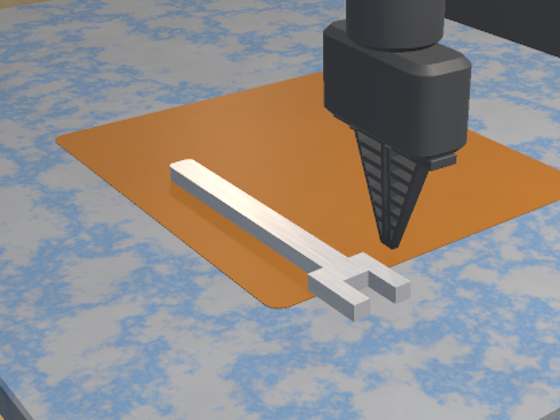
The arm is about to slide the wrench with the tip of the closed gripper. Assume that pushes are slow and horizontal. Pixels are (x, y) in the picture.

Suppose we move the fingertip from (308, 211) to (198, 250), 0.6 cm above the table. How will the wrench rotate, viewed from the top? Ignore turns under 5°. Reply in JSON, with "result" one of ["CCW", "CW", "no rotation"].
{"result": "CCW"}

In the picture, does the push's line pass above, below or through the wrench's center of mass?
Above it

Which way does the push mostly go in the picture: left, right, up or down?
left
